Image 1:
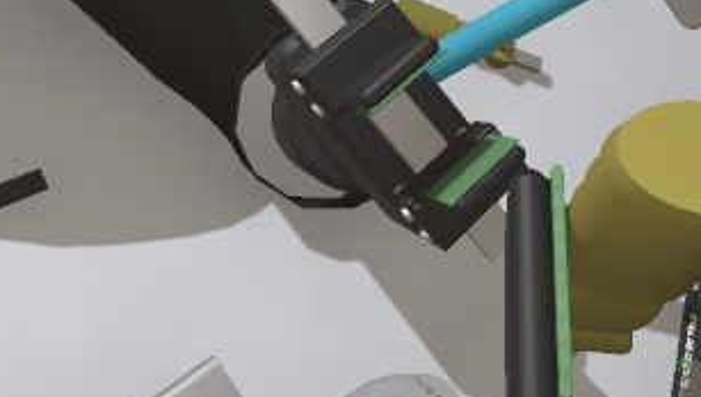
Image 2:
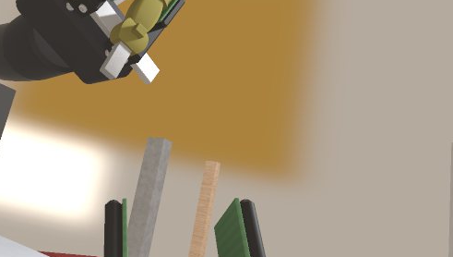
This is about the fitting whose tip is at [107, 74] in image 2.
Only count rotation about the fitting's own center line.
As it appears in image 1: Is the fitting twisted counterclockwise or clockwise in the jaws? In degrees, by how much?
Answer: 5° clockwise

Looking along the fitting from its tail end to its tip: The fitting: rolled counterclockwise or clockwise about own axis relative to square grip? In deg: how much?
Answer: 5° clockwise

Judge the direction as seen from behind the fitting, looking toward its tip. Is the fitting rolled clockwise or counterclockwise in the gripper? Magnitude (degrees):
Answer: 5° clockwise
